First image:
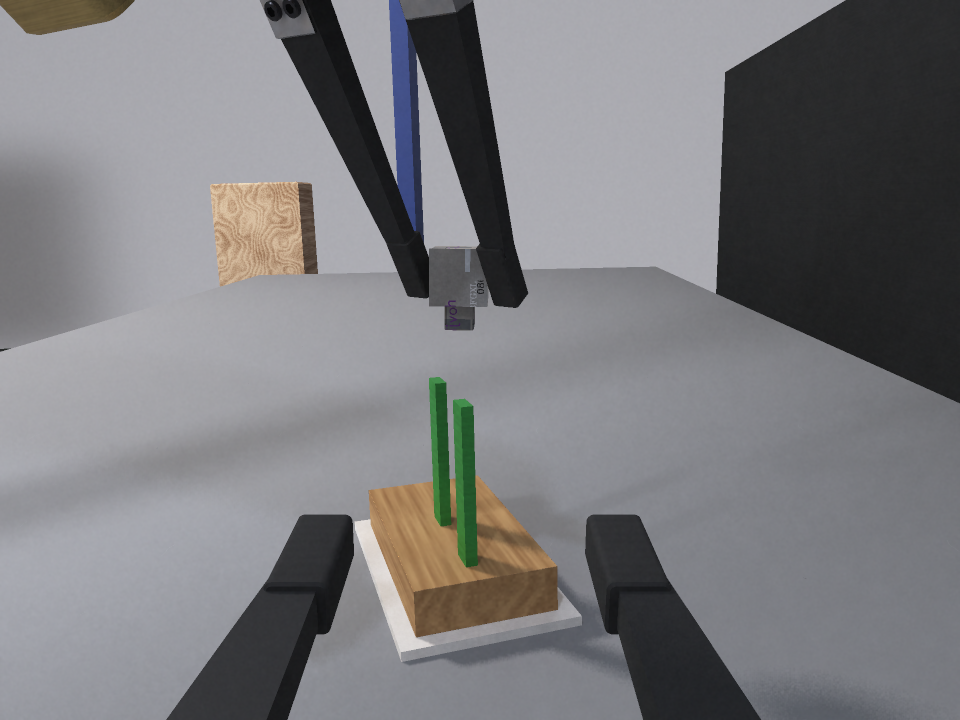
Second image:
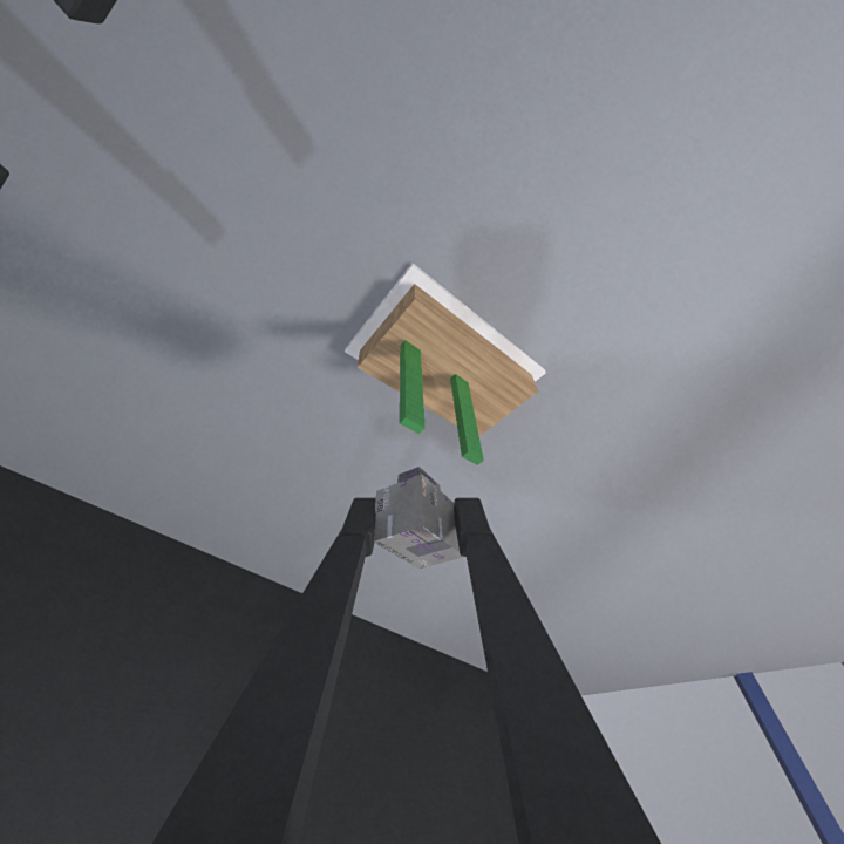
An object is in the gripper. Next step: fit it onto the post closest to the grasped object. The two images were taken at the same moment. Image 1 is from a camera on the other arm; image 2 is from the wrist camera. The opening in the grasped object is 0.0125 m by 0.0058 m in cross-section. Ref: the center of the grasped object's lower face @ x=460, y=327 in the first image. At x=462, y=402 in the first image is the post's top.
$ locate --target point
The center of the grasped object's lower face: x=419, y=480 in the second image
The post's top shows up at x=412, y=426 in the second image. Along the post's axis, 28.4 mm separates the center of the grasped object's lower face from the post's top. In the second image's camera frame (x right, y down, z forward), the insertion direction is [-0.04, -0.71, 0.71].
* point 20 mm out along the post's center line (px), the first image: x=461, y=351
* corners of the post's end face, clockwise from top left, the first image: x=452, y=399, x=464, y=398, x=473, y=406, x=460, y=407
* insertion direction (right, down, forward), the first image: [0.02, 0.98, 0.21]
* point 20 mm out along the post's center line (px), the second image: x=413, y=459
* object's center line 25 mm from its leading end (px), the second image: x=420, y=537
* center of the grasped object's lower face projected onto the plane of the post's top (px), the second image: x=417, y=430
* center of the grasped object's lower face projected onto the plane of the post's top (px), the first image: x=462, y=400
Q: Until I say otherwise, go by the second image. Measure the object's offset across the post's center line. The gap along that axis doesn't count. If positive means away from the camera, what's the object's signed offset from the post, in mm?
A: +3.2 mm
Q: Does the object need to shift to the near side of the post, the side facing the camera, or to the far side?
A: near
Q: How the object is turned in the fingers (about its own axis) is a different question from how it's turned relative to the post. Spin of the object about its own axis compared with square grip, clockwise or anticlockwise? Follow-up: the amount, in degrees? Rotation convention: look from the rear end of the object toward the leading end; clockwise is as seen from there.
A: anticlockwise, 32°
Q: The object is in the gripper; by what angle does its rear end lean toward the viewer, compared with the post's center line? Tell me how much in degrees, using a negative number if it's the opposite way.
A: -2
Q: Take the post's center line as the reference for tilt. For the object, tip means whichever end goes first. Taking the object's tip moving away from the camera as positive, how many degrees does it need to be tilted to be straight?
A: 2°
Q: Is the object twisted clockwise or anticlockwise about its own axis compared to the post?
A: clockwise
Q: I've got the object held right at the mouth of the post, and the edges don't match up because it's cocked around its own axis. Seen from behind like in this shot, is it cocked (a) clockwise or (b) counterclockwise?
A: a
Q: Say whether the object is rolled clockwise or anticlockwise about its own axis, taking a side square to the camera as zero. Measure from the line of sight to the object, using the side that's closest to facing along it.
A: anticlockwise
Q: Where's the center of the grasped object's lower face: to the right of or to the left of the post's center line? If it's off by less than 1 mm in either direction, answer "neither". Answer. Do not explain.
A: right
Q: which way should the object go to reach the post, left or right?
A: left
